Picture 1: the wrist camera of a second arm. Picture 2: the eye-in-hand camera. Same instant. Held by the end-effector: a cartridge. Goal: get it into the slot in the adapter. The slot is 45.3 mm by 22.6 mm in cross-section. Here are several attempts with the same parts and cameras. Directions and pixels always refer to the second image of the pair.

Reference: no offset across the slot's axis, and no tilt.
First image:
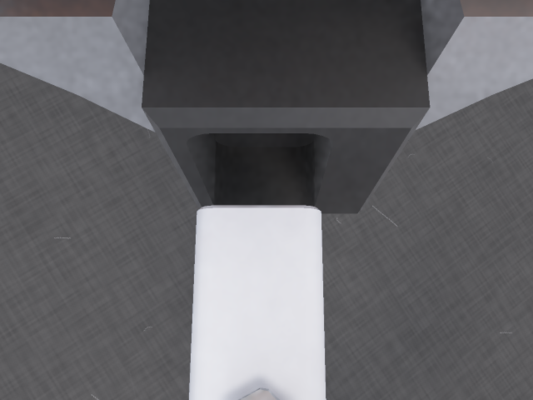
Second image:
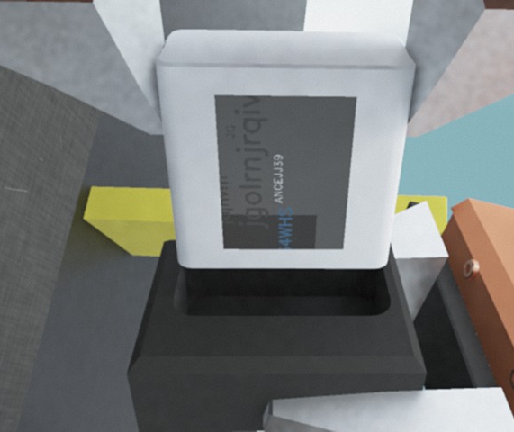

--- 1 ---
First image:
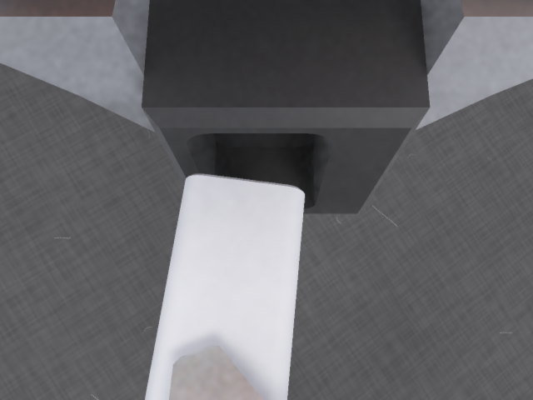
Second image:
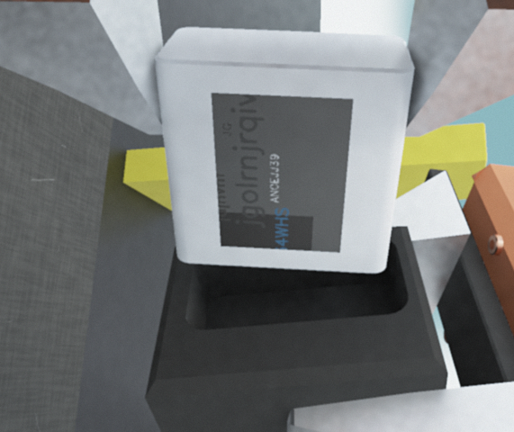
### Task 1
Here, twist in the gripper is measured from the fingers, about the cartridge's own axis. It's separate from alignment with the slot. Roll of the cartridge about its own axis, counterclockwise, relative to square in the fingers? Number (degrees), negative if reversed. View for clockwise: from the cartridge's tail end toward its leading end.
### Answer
-5
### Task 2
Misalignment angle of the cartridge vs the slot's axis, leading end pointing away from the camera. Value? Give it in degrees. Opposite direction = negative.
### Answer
-5
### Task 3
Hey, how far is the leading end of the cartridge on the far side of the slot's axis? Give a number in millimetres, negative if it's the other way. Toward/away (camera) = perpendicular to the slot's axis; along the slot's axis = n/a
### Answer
3.8

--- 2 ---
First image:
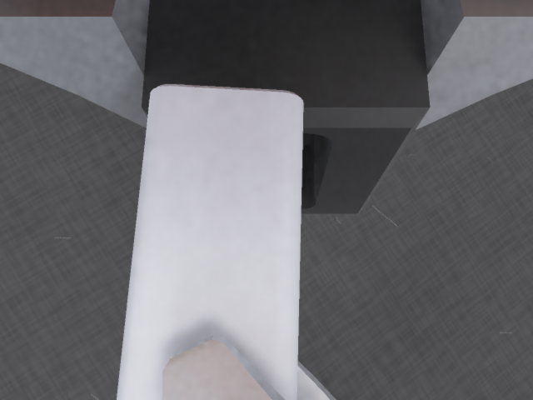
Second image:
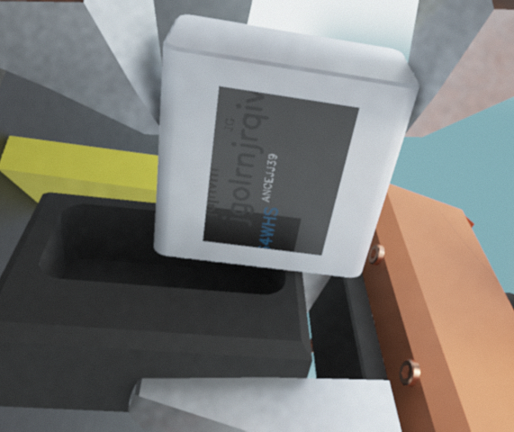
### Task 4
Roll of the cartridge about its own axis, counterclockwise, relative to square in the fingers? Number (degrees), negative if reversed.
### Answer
0
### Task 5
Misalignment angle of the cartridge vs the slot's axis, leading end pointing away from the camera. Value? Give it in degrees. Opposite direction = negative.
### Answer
-2
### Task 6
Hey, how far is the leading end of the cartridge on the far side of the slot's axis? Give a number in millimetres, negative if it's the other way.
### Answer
4.9

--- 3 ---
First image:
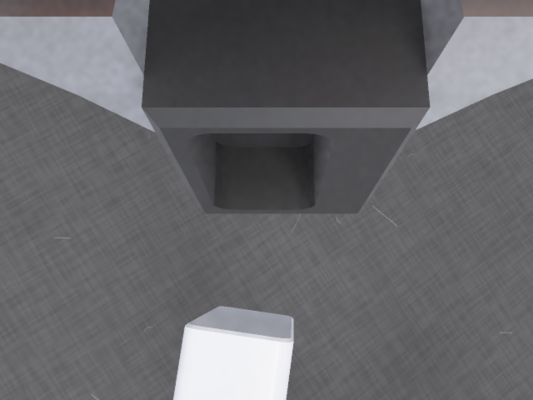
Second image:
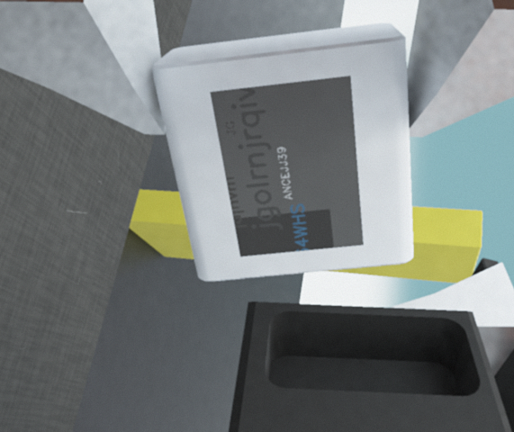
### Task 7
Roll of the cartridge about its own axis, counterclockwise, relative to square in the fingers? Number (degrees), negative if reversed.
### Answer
-3
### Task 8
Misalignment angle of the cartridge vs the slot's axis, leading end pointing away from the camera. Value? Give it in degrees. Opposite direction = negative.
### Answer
-7
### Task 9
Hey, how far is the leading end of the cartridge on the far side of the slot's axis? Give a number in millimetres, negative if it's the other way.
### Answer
1.6
